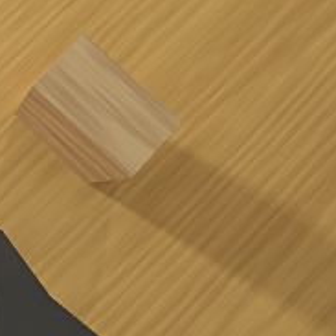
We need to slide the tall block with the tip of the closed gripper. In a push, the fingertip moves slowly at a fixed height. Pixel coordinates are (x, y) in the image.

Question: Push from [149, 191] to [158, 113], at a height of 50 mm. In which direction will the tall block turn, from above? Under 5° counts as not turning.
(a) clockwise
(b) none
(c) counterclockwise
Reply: c
